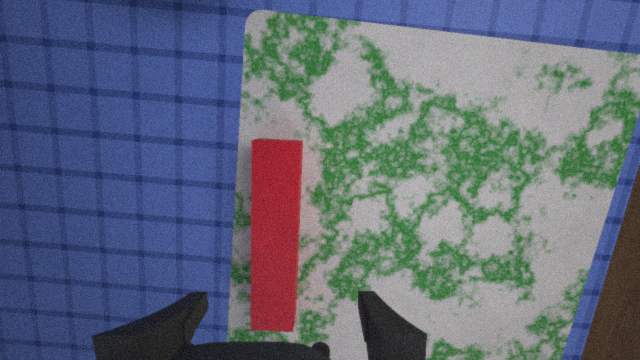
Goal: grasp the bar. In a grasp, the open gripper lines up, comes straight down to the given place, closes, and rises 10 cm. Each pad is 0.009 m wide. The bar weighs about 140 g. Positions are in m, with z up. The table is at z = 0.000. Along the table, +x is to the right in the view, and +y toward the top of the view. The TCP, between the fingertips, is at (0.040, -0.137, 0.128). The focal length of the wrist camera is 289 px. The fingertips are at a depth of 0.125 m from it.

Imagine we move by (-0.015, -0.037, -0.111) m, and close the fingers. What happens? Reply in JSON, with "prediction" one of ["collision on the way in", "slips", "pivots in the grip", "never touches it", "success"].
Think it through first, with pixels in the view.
Open fingertips: (245, 260) and (322, 259)
Their height above the table: 0.017 m
Way in: clear.
The fingers overlap it by 0.010 m from their tips.
Width at the pads: 0.035 m
Once gripped, the pads press on it head-on.
Weight: about 140 g
Center of mass: (276, 235), 0.020 m horizontally from the middle of where it's gripped
The pads can hold that.
Answer: {"prediction": "success"}
